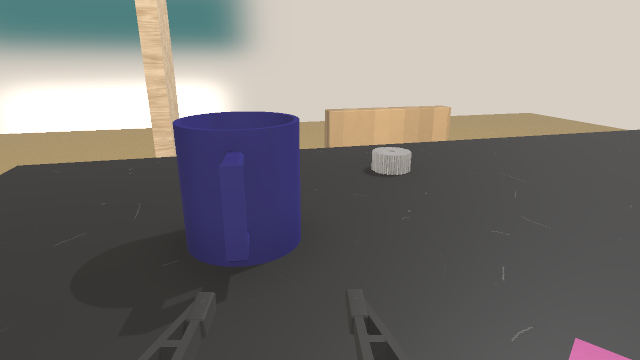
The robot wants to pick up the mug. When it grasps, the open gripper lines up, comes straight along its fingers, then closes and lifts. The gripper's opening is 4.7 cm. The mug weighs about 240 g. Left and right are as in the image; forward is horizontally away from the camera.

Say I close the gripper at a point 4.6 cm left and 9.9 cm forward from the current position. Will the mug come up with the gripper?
Yes.
